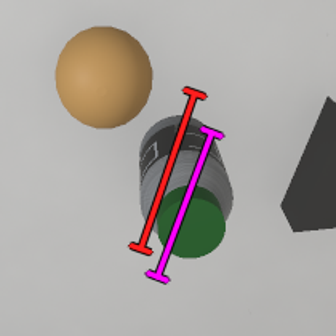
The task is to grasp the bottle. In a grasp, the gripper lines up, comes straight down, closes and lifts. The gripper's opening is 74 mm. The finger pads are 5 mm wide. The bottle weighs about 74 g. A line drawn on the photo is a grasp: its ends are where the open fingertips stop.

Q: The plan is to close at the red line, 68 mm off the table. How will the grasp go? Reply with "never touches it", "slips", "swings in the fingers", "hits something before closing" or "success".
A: slips
